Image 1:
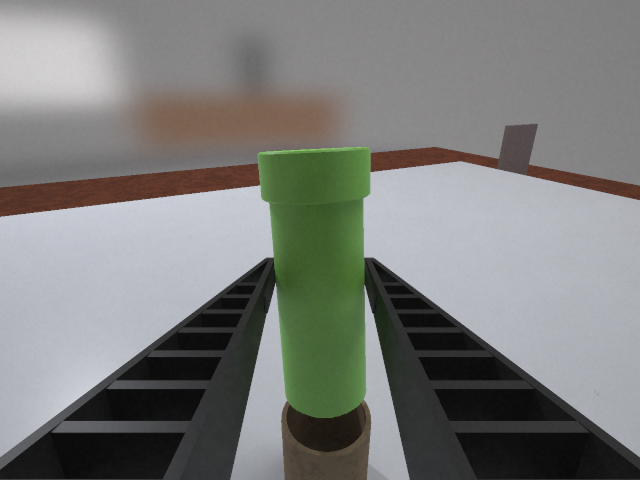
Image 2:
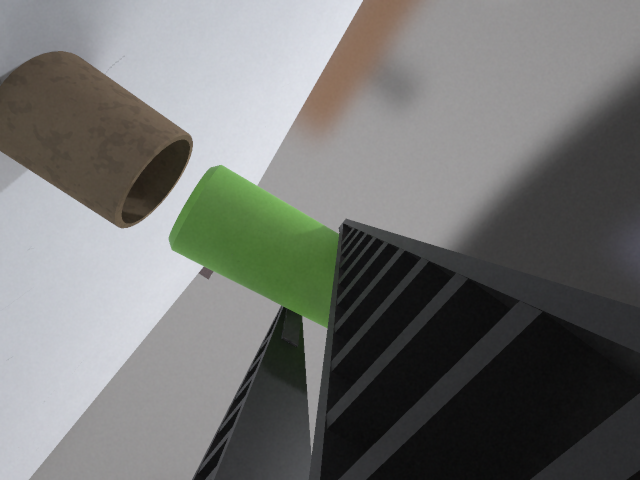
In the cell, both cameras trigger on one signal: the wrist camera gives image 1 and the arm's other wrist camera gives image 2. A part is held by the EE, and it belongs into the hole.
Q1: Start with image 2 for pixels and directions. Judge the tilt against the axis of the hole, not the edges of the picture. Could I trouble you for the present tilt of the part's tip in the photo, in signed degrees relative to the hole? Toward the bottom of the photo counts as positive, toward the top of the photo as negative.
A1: +6°

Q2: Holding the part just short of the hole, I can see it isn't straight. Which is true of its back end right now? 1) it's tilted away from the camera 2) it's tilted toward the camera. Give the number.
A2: 1

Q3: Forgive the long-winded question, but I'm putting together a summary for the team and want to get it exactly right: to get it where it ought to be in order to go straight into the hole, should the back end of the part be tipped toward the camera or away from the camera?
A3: Toward

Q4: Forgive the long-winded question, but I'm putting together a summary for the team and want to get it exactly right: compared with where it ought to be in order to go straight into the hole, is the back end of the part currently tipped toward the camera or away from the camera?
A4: Away
